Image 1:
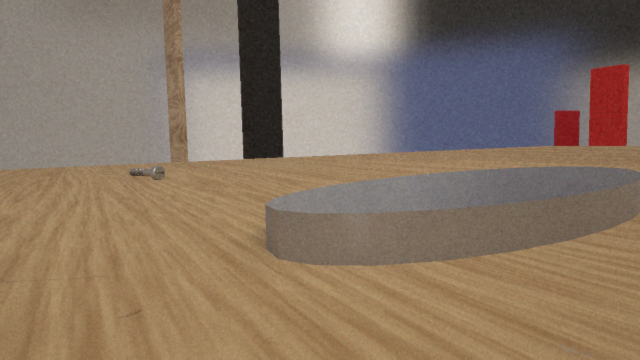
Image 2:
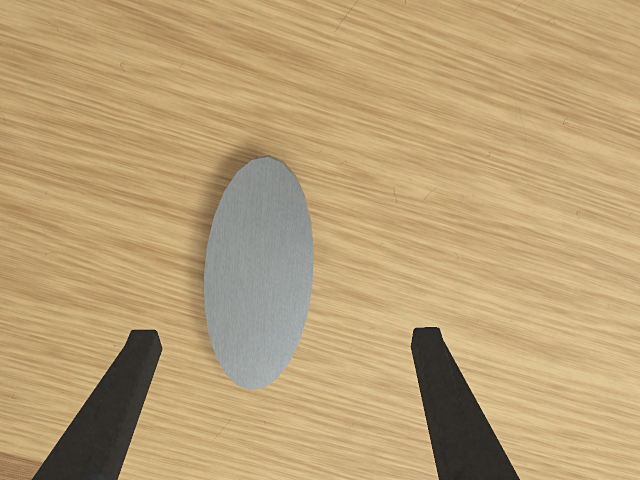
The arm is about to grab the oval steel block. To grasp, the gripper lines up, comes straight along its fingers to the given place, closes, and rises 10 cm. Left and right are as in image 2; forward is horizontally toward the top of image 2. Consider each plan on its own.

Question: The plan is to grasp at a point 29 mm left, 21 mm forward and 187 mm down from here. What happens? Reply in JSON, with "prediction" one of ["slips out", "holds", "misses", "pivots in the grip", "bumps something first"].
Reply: {"prediction": "misses"}

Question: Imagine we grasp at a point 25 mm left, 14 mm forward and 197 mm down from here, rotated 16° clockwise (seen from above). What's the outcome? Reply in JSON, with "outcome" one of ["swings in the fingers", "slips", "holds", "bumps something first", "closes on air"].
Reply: {"outcome": "slips"}

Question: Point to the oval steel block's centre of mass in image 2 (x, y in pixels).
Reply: (259, 279)
